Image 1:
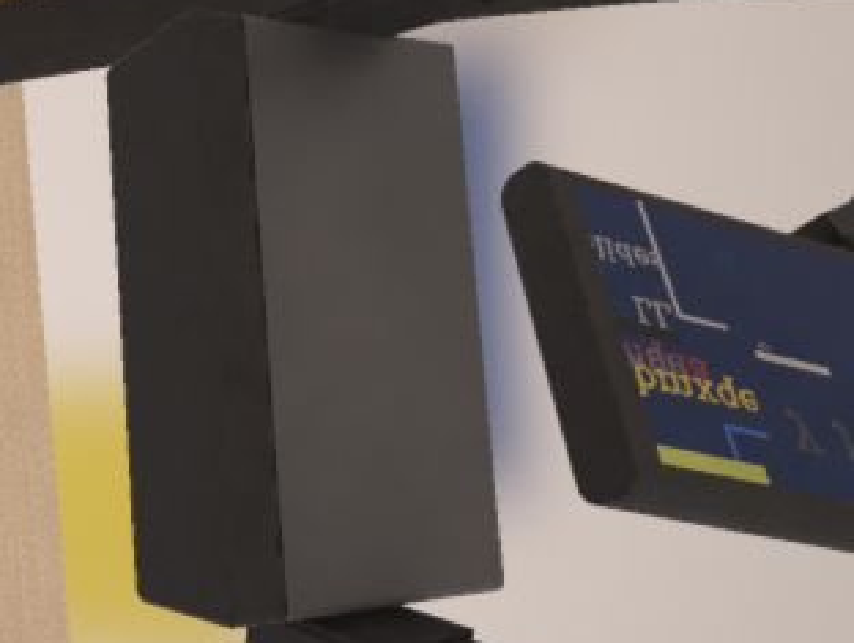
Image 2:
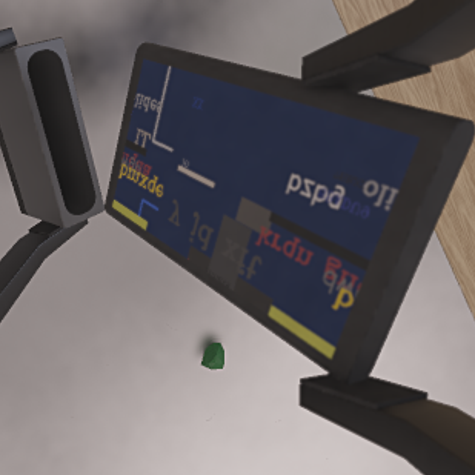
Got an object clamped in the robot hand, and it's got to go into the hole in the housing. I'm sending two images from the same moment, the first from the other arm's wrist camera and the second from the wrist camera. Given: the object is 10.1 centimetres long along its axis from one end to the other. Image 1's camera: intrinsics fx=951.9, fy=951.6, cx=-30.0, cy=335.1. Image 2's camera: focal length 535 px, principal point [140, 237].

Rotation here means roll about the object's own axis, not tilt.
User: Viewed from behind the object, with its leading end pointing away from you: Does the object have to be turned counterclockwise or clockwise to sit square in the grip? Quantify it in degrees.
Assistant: Clockwise, 2°
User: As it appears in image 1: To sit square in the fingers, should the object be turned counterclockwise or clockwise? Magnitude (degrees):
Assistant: Counterclockwise, 2°
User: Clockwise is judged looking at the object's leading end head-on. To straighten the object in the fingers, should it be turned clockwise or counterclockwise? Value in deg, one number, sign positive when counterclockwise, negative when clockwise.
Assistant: 2
